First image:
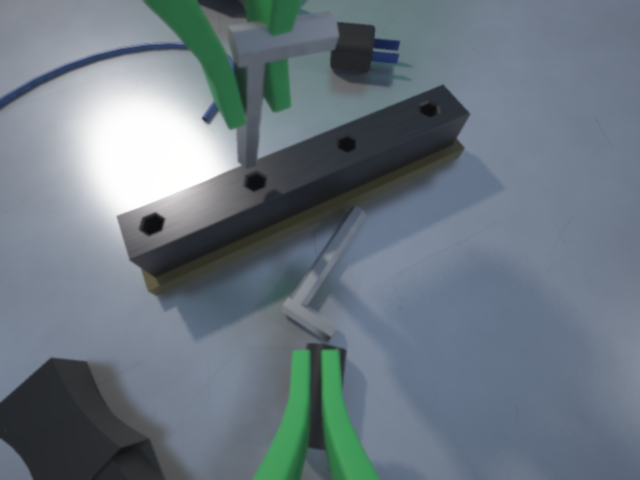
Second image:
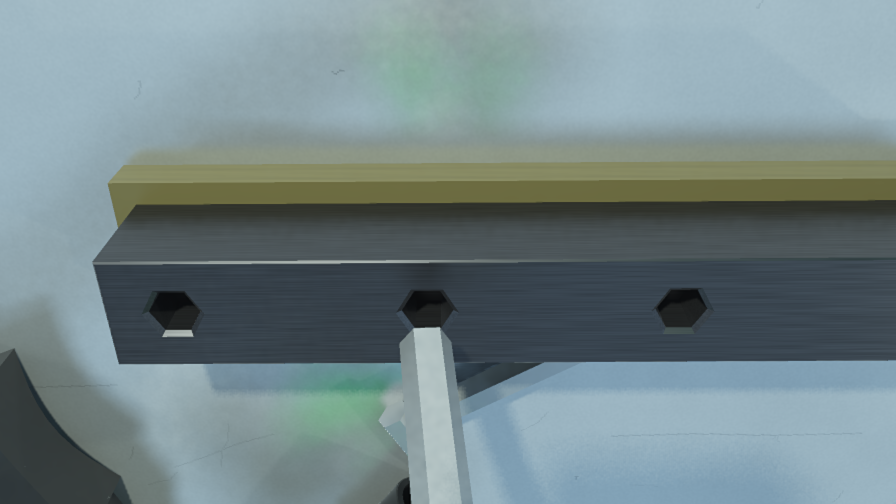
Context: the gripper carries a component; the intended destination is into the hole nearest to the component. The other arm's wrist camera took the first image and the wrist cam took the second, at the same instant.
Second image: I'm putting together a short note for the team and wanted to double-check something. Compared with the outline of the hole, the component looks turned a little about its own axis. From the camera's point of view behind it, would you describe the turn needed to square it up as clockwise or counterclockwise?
Counterclockwise
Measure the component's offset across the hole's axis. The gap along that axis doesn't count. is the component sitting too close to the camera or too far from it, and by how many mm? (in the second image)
too close to the camera, 2.7 mm
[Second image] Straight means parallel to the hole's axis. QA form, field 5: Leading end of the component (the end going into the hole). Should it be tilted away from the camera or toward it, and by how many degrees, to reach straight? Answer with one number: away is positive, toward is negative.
15°
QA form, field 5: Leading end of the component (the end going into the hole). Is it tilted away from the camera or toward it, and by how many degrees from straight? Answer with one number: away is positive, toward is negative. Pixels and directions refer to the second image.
-15°
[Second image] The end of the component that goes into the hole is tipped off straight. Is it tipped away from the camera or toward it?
toward
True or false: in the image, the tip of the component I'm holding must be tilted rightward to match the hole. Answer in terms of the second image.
True
